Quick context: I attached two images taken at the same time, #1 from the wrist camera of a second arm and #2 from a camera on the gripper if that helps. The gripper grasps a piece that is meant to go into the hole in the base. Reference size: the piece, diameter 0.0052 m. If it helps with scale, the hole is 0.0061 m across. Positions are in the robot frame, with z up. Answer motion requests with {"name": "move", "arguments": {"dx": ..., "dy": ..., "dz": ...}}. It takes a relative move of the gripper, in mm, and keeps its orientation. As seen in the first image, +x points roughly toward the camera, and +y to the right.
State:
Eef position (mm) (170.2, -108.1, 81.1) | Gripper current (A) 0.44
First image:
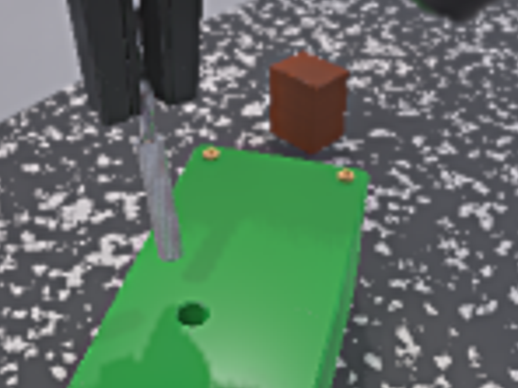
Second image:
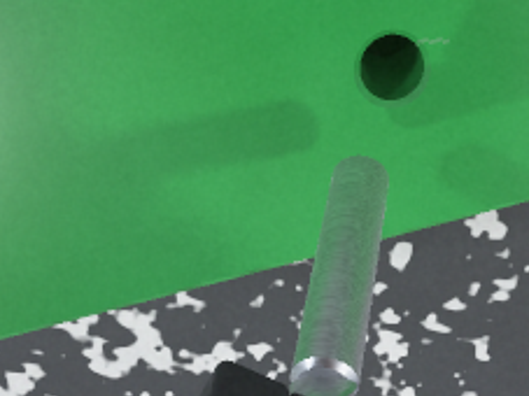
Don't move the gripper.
{"name": "move", "arguments": {"dx": 0.0, "dy": 0.0, "dz": 0.0}}
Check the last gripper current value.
0.44 A
